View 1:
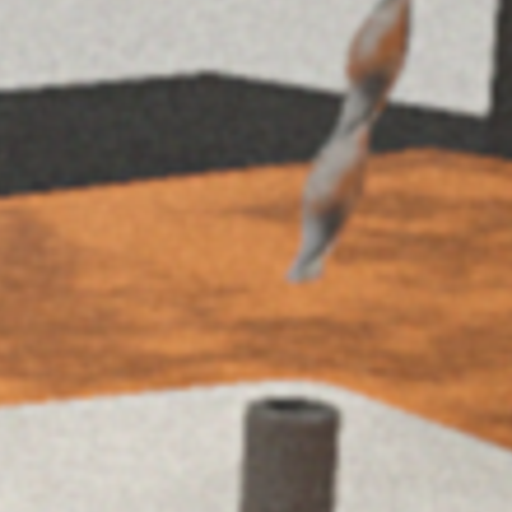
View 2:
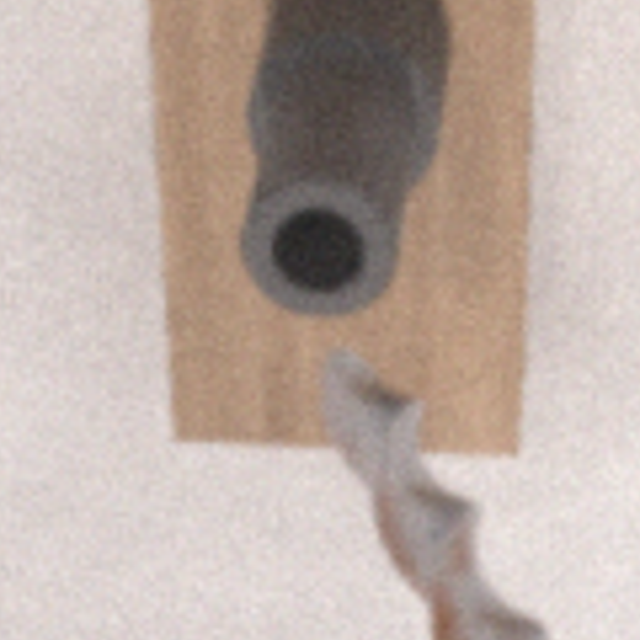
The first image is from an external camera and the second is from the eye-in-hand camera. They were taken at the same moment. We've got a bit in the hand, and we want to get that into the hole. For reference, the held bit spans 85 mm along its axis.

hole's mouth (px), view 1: (293, 406)
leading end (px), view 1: (304, 275)
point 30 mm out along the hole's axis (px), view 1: (306, 169)
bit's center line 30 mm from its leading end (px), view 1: (378, 51)
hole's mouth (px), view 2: (319, 251)
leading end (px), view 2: (357, 384)
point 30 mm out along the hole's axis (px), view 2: (279, 459)
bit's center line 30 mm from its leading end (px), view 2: (448, 559)
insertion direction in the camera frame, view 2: [0.02, -0.63, 0.77]
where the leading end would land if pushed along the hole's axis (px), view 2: (376, 266)
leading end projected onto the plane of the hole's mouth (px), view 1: (296, 414)

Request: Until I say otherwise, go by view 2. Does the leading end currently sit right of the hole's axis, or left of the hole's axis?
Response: right

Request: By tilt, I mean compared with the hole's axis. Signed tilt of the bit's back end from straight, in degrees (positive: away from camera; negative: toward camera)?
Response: -11°

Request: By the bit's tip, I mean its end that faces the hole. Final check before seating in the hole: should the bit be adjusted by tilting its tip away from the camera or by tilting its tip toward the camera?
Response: It should be adjusted by tilting its tip 11° toward the camera.

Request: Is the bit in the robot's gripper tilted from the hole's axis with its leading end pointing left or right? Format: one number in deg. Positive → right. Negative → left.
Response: -14
